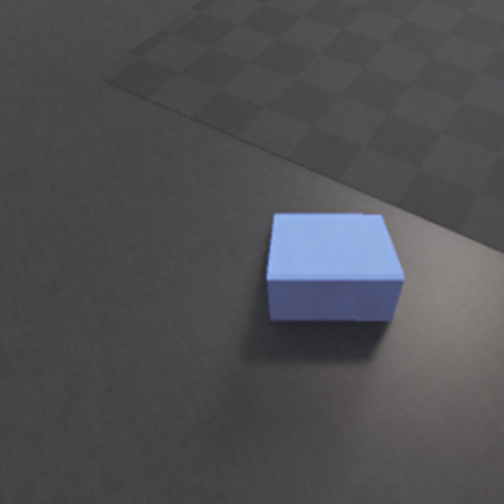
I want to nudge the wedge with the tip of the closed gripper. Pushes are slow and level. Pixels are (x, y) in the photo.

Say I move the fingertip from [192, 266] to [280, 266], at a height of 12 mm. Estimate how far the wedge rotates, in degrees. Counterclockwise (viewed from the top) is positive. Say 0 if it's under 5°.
0
